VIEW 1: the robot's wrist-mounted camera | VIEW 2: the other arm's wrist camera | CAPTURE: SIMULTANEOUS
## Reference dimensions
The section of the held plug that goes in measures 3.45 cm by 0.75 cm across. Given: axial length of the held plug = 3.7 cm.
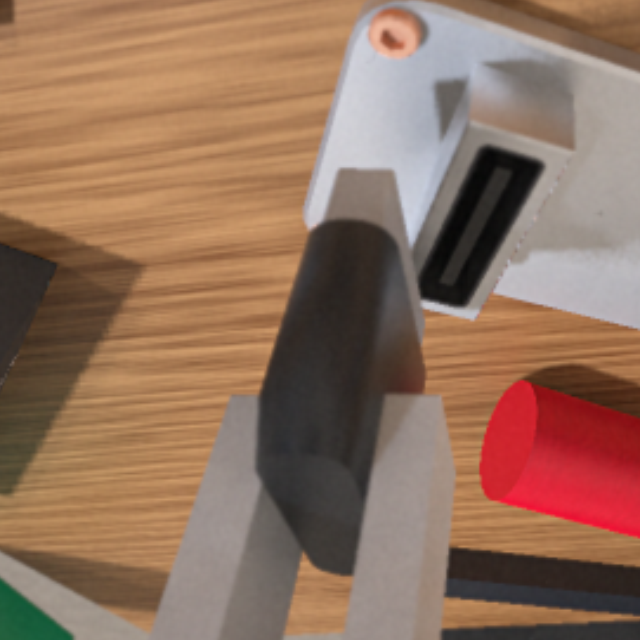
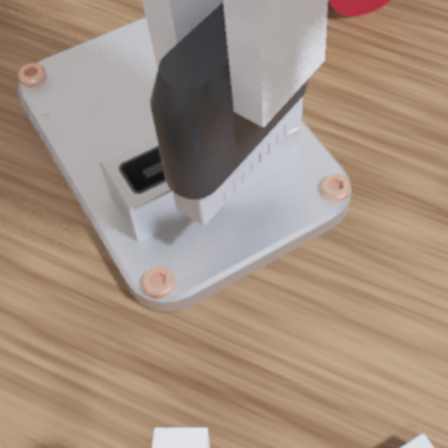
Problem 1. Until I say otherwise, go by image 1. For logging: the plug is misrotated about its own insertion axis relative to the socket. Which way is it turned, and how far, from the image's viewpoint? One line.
counterclockwise 22 degrees

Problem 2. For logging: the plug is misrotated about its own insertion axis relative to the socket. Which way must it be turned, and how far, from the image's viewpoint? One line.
clockwise 22 degrees

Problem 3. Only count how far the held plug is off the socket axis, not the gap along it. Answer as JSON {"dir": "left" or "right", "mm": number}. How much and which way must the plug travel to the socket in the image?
{"dir": "right", "mm": 12}
